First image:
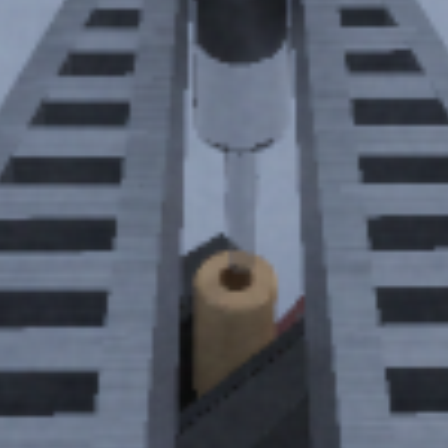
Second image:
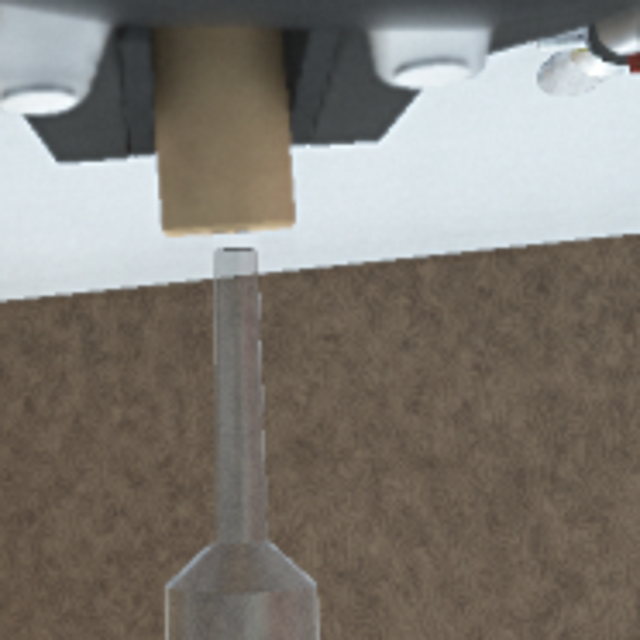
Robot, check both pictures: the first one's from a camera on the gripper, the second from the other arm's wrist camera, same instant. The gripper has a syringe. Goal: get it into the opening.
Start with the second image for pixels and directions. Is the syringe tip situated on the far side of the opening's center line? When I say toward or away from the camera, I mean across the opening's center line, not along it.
yes
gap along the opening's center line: 1.3 mm
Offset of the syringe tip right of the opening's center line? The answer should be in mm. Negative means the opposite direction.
0.4
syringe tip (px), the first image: [241, 263]
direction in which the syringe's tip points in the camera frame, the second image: [-0.01, -0.98, 0.18]
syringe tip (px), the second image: [235, 249]
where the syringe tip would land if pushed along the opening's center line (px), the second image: [234, 232]
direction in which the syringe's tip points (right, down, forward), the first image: [0.01, 0.84, 0.54]
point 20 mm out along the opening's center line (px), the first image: [237, 145]
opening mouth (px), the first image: [236, 277]
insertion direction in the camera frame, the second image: [-0.07, -0.99, 0.11]
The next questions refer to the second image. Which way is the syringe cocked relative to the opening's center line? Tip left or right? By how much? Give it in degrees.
3 deg right
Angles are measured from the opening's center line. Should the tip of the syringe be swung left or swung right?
It should be swung left.
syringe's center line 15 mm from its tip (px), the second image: [239, 462]
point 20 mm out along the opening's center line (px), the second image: [250, 517]
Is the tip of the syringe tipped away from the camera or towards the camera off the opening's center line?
away
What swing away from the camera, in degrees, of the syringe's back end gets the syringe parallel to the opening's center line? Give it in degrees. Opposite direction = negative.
4
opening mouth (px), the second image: [229, 232]
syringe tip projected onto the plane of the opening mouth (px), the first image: [241, 271]
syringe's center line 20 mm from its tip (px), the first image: [241, 140]
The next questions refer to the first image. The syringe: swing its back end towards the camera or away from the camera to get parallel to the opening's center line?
away
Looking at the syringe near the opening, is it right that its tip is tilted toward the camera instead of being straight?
No
